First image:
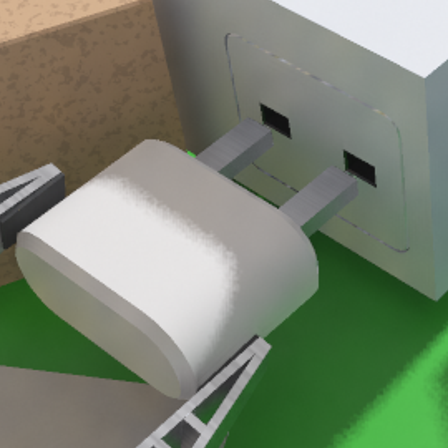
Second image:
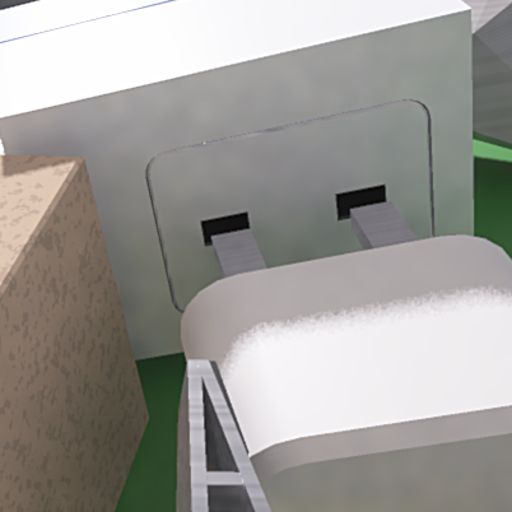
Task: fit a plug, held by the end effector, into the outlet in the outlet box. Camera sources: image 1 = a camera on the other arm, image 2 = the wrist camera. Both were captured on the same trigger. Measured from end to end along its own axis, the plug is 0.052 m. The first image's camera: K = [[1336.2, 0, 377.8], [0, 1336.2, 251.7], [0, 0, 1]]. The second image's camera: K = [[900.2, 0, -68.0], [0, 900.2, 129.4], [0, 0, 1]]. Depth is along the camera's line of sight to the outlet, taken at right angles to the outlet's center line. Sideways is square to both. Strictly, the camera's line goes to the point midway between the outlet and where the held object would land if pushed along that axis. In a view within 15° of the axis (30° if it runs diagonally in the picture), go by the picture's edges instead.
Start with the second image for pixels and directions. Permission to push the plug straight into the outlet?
Yes. It's lined up and straight, so guide it straight in.
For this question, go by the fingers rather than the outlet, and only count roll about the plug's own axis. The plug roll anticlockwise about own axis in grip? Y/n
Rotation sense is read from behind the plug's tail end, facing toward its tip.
Yes
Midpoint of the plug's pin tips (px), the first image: (303, 153)
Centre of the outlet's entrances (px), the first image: (316, 144)
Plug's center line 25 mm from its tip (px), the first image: (209, 229)
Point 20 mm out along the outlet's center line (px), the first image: (242, 203)
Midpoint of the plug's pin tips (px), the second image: (299, 227)
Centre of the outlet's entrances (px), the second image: (292, 216)
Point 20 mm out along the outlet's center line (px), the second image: (332, 293)
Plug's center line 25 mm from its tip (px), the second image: (353, 331)
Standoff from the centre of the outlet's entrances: 3.7 mm
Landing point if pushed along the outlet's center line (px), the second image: (293, 214)
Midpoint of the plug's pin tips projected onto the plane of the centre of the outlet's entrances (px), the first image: (317, 143)
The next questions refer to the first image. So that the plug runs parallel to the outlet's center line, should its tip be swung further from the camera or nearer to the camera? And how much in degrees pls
0.0°
